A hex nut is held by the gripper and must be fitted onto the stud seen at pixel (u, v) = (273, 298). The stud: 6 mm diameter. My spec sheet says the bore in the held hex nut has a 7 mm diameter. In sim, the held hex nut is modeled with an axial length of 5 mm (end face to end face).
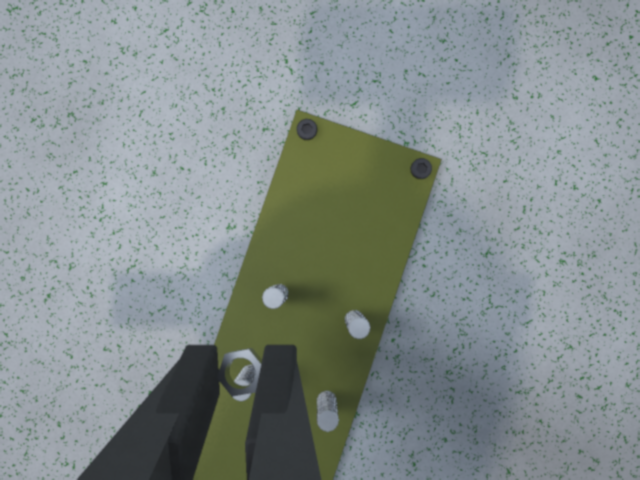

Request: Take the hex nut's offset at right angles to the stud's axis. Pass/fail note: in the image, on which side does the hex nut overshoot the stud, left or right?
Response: Left

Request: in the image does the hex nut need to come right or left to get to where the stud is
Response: right

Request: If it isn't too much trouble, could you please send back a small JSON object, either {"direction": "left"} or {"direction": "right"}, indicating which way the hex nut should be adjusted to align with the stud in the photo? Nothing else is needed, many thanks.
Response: {"direction": "right"}

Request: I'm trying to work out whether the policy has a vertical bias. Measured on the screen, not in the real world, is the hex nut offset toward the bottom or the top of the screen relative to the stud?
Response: Bottom

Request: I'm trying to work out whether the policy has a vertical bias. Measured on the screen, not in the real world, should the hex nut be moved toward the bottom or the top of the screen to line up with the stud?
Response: Top

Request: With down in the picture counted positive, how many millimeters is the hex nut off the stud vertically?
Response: 15.4 mm
